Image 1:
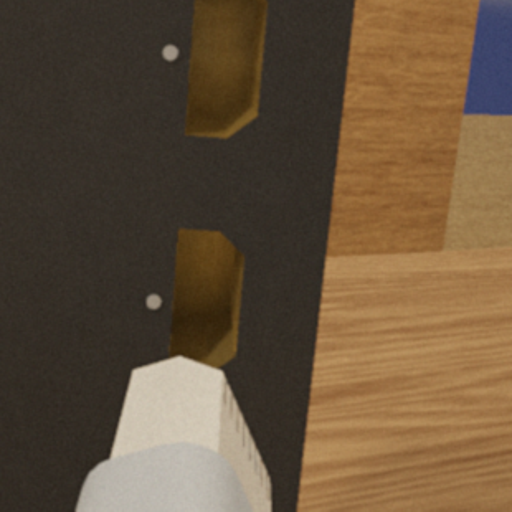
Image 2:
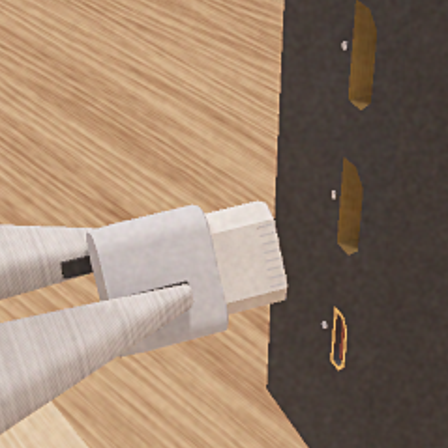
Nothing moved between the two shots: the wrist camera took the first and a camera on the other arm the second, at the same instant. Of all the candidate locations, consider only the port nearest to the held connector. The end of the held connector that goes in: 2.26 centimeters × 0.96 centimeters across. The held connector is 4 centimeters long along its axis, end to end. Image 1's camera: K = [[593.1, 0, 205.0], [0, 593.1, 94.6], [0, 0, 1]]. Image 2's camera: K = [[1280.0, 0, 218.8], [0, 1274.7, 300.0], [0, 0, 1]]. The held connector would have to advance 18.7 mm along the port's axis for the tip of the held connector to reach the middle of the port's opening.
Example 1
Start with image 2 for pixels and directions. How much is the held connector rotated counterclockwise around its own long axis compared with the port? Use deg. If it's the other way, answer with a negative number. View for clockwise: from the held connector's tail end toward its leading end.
+26

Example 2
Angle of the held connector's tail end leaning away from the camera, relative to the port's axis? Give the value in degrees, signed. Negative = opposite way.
+6

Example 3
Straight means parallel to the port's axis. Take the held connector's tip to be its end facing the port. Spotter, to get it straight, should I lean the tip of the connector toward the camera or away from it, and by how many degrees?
Away from the camera, 6°

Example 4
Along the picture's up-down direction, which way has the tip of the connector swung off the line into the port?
Upward

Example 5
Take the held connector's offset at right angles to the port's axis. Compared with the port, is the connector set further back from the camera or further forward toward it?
Further back

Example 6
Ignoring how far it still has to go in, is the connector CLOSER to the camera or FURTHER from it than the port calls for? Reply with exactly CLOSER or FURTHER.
FURTHER
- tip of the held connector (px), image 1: (208, 435)
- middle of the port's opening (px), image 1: (206, 304)
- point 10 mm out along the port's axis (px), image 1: (207, 343)
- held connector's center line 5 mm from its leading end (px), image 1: (205, 471)
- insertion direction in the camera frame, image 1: [-0.01, -0.16, 0.99]
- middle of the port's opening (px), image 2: (350, 210)
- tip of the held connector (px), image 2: (274, 250)
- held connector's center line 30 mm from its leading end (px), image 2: (146, 283)
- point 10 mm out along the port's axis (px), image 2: (310, 218)
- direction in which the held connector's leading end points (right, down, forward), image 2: [0.94, -0.25, 0.22]
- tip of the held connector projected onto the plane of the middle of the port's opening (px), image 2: (349, 235)
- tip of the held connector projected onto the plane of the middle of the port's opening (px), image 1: (206, 344)
